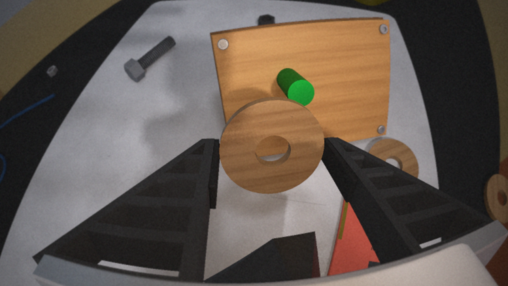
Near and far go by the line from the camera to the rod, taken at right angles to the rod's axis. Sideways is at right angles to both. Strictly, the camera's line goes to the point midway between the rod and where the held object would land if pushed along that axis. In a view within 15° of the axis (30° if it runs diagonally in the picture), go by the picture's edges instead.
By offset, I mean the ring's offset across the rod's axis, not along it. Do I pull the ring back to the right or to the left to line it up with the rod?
right
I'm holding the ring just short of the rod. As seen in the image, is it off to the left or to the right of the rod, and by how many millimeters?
To the left, 21.3 mm
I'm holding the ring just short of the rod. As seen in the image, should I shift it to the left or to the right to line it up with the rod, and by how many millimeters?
To the right, 21.3 mm
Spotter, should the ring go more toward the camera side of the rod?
Yes
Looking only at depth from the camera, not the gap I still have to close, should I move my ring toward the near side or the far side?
Toward the near side.
